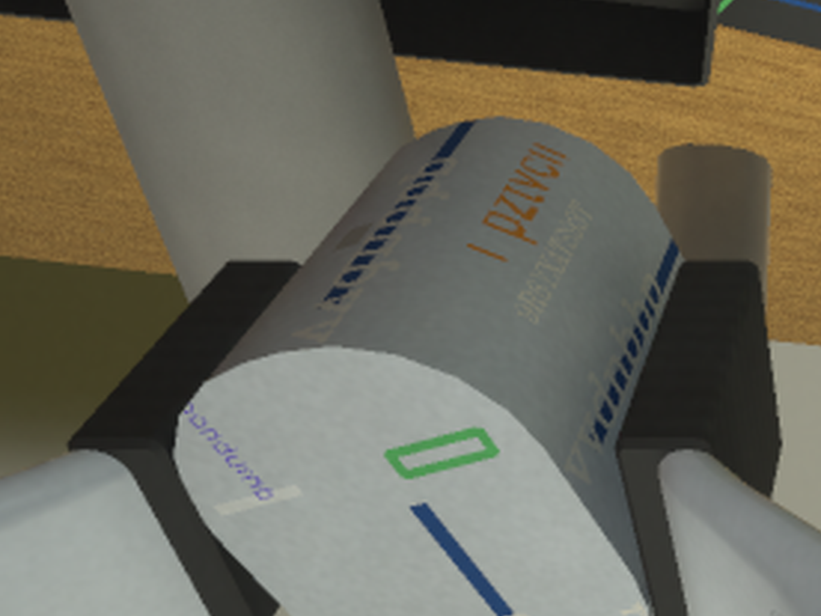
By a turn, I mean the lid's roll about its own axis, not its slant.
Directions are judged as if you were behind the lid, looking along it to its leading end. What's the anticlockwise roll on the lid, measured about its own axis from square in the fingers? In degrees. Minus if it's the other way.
18
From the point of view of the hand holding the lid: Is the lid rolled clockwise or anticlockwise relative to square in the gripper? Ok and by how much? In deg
Anticlockwise, 18°
